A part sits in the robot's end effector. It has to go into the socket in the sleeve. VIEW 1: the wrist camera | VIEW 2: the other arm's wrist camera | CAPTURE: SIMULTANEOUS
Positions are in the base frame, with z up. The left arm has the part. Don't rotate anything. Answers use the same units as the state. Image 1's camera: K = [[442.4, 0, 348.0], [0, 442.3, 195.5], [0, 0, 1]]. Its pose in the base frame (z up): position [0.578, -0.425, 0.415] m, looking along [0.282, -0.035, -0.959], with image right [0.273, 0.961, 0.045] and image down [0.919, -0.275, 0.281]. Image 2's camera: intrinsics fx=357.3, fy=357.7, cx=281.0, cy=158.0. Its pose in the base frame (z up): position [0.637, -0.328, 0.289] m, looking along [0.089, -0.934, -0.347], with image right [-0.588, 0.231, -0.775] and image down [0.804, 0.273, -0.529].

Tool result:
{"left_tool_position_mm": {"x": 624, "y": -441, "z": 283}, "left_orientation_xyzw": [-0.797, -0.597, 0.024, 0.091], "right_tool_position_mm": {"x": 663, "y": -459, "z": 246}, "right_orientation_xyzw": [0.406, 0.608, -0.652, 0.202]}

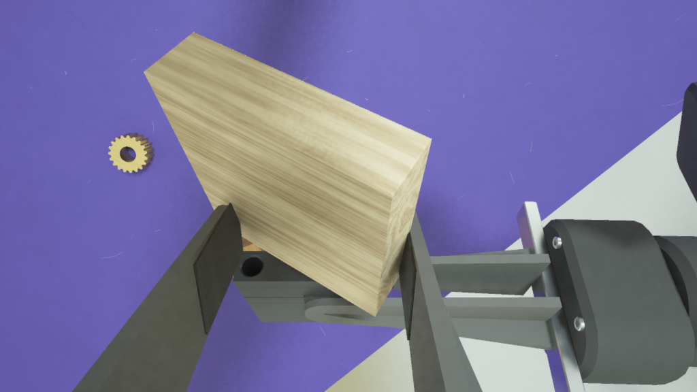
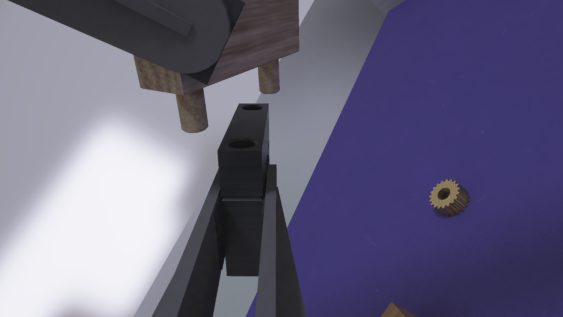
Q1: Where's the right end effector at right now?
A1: {"x": 663, "y": -459, "z": 246}
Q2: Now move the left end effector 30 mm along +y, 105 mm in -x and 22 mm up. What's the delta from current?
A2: {"x": -105, "y": 30, "z": 22}
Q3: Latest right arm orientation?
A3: [0.406, 0.608, -0.652, 0.202]
